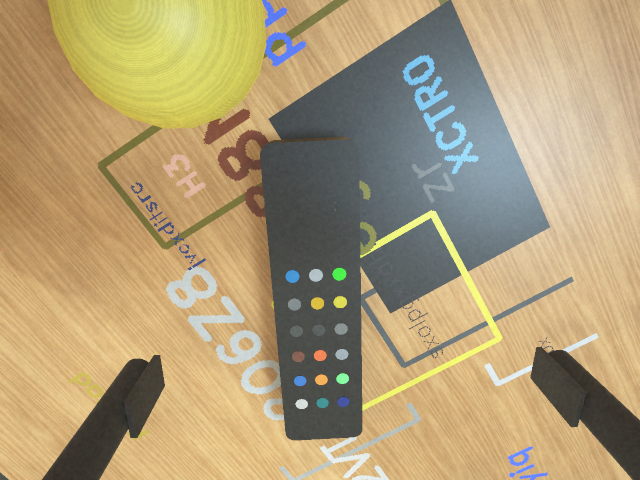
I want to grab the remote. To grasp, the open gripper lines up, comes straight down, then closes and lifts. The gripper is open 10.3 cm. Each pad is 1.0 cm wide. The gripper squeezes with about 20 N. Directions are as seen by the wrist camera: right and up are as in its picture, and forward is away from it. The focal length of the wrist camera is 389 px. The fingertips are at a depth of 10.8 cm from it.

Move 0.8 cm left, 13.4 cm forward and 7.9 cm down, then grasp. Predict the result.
It's held firmly, and lifts cleanly.
